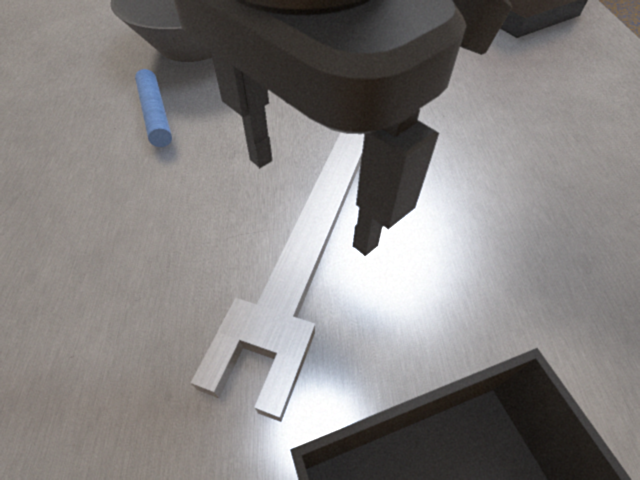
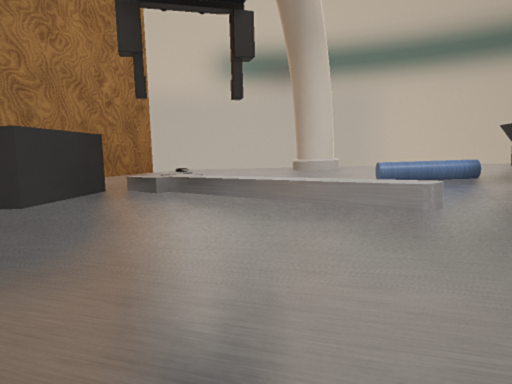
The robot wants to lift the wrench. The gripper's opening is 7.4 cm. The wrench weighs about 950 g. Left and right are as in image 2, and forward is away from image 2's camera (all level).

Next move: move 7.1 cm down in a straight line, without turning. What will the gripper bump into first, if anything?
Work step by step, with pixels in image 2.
Path of the gripper's tip: (191, 99) to (195, 180)
Height above the table: 8.3 cm to 1.2 cm
Nothing is in the way.
Answer: Nothing
